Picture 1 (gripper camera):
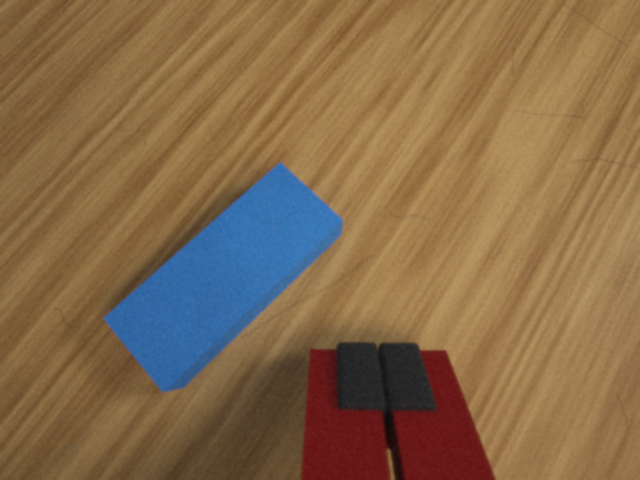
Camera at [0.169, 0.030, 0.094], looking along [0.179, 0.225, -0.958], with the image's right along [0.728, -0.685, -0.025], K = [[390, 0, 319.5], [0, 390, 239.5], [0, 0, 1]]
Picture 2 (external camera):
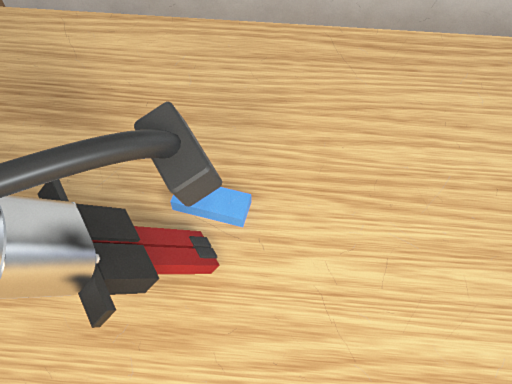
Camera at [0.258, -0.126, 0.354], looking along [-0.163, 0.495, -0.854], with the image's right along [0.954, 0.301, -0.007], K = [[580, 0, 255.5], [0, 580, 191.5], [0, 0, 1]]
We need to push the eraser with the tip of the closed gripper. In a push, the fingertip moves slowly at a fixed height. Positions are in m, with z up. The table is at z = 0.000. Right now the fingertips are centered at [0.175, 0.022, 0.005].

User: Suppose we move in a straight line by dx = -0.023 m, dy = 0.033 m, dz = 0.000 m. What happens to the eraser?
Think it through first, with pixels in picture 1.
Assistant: The push goes from [376, 363] to [199, 326].
In picture 1, it goes mostly left.
The center of mass is at [232, 272].
The push's line passes below the center of mass.
Pushing left, below the center of mass, turns it clockwise.
Answer: It slides, and turns clockwise by about 30° (seen from above).
